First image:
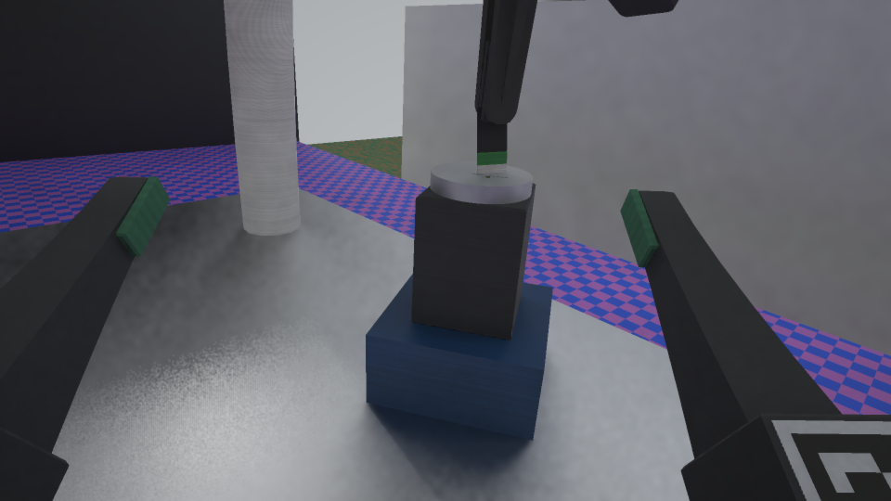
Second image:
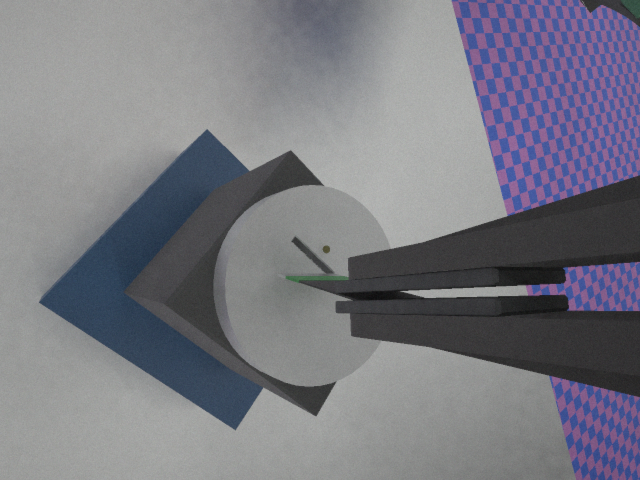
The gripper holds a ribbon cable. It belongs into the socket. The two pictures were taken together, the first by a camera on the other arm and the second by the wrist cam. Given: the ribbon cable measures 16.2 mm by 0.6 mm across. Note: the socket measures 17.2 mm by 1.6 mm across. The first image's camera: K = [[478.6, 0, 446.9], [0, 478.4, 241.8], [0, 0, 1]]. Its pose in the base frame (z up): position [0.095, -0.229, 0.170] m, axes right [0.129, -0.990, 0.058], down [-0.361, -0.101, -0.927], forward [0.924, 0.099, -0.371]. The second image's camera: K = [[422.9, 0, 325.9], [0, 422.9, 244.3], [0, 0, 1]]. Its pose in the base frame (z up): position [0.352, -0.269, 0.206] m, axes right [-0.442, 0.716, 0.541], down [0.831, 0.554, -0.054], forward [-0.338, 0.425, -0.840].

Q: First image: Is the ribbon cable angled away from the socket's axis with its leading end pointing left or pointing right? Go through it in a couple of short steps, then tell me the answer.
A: Leading end at (492, 172)
20 mm back along its center line: (492, 130)
If it were straight, that would be at (496, 131)
The difference has a component of 3.7 px left
At about 2.11 px/mm, that's 3.7 / 2.11 = 1.8 mm
Its tail end leans asin(1.8 / 20) = 5° that way, so its leading end points right
So: Right
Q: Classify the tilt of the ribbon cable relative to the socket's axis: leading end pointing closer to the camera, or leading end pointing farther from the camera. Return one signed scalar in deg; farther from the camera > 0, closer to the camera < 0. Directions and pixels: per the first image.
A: -7
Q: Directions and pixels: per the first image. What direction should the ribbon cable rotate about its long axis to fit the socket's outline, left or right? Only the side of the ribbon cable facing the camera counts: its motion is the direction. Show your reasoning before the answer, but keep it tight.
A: Across its leading end, its midline runs from (477, 173) to (506, 171)
Matched to the socket, that would run from (475, 172) to (508, 173)
So it's rolled about 38° right
So: Left
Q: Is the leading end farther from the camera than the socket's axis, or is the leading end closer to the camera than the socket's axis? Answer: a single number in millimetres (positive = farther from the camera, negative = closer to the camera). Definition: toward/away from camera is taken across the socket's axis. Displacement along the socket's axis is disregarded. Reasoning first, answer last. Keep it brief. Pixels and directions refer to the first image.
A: The first image: leading end at (492, 172), socket at (489, 175)
The second image: leading end at (307, 274), socket at (317, 261)
Let g be the gap along the axis, d the offset away from the first image's camera, and s the offset to the right in the first image
s ≈ 1.2 mm
In the first image it looks 1.4 mm out along the axis: 0.97 g + 0.23 d = 1.4
In the second image it looks 3.2 mm across the axis (down is positive): 0.84 d - 0.55 s = 3.2
Solving: g = 0.4 mm, d = 4.6 mm
So: 4.6
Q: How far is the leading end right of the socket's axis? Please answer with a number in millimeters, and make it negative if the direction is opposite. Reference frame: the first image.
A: 1.2
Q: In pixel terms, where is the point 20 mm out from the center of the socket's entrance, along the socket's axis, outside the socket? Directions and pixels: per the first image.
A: (493, 133)
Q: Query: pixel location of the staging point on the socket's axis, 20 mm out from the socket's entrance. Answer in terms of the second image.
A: (367, 259)
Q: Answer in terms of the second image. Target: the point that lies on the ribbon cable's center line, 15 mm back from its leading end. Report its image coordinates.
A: (342, 285)
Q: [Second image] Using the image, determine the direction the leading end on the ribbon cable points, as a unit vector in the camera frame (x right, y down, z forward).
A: [-0.55, -0.09, 0.83]
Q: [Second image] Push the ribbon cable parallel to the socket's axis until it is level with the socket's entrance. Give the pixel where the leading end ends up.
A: (306, 274)
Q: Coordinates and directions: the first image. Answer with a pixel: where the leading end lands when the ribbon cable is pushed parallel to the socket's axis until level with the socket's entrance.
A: (492, 173)
